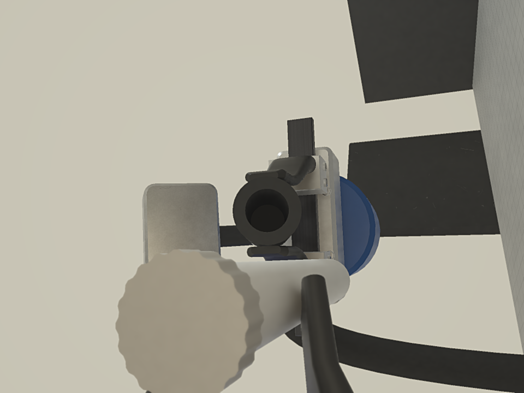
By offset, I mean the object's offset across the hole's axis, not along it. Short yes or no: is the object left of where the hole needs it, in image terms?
No
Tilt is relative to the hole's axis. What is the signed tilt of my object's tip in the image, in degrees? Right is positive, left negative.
18°
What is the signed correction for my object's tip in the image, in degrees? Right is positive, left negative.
-18°
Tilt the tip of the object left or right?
Left
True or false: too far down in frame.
True
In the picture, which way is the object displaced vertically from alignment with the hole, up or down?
Down
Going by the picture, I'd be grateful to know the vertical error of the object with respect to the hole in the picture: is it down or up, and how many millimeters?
Down, 24.5 mm
